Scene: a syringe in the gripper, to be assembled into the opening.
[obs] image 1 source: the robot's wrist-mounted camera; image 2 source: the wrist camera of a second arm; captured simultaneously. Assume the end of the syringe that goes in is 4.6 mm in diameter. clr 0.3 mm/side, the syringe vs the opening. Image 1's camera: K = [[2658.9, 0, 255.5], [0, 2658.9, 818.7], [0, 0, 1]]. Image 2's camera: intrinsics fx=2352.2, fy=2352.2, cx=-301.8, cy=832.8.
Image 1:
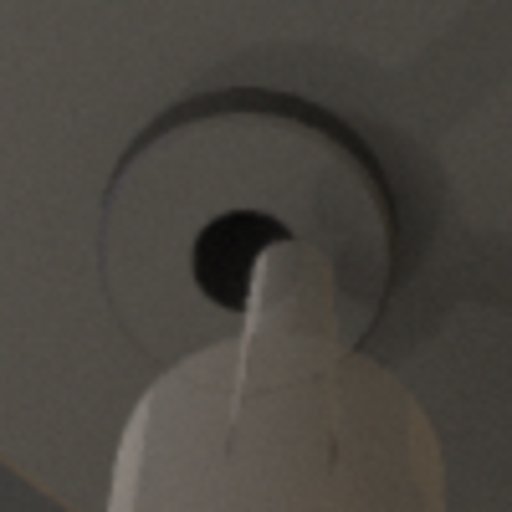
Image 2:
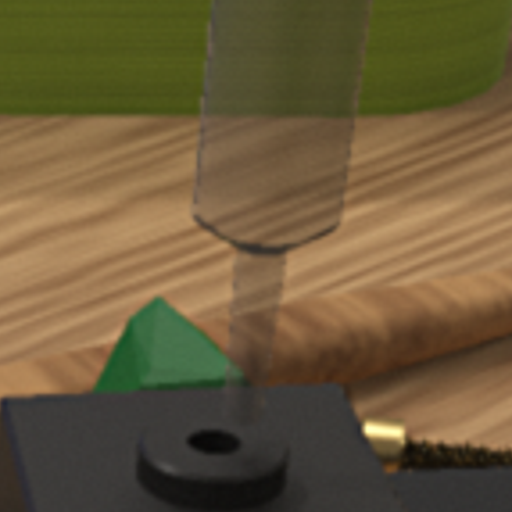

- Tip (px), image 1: (293, 277)
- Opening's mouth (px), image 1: (246, 261)
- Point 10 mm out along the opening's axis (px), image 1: (236, 353)
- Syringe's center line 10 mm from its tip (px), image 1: (286, 373)
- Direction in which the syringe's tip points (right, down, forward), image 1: [0.04, -0.58, 0.81]
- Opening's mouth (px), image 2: (214, 442)
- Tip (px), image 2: (241, 416)
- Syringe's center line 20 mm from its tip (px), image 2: (265, 216)
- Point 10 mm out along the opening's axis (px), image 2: (225, 346)
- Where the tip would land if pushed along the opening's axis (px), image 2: (238, 448)
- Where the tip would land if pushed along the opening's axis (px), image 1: (295, 248)

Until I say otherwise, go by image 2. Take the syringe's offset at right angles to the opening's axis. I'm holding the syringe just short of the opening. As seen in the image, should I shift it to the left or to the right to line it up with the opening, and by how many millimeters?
To the left, 2.3 mm

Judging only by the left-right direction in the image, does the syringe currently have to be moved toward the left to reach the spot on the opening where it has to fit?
Yes

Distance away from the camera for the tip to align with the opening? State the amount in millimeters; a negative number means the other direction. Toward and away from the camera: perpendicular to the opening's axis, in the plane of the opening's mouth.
0.8
